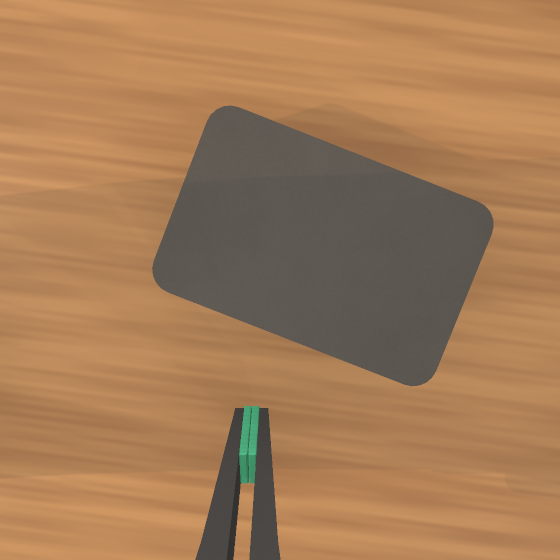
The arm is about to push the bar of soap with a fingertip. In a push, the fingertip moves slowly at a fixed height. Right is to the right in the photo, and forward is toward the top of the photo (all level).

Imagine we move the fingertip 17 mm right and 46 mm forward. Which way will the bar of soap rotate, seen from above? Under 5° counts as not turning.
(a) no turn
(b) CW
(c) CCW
a
